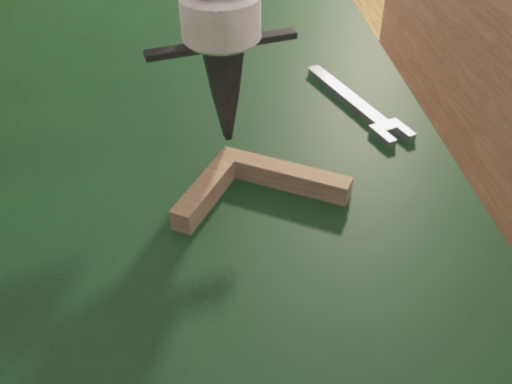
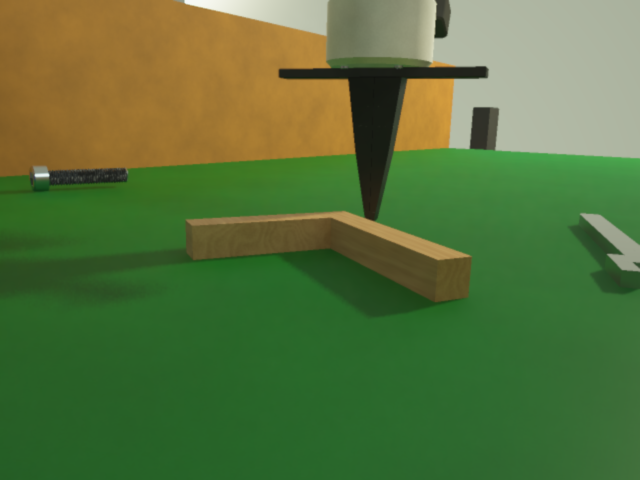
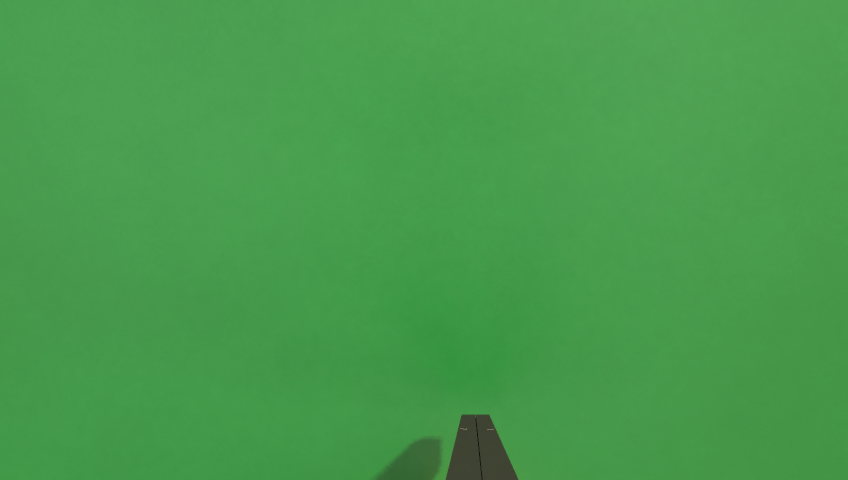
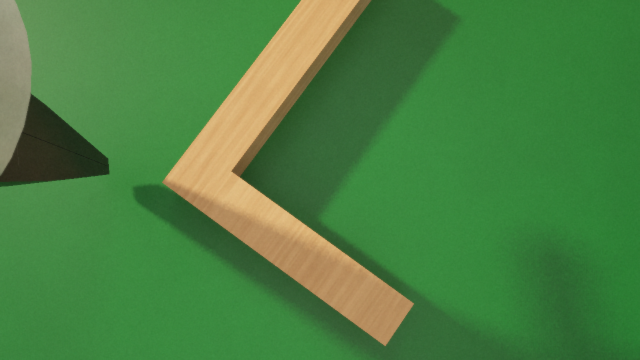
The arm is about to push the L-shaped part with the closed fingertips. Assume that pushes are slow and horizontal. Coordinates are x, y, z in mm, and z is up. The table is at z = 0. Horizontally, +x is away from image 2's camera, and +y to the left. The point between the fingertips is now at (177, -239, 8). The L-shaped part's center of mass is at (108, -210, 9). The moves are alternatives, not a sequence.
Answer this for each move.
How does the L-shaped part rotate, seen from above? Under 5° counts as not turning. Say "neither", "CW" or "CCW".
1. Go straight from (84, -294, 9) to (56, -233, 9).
CW
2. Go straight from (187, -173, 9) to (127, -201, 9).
neither
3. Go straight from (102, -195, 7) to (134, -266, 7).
neither
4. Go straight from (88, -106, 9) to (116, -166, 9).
CW
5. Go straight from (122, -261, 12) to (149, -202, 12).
CCW
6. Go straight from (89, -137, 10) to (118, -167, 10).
CW
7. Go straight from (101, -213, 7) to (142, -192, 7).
neither
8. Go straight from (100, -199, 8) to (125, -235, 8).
neither
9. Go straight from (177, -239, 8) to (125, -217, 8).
CCW
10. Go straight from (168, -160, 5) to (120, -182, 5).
CCW
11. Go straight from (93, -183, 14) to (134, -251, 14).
neither
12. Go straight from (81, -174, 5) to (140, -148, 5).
CW
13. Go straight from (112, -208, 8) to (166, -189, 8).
neither
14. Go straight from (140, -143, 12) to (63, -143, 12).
CCW
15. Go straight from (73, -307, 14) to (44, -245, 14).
CW
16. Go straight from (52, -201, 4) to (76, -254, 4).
CCW
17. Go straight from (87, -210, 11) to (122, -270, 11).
CCW
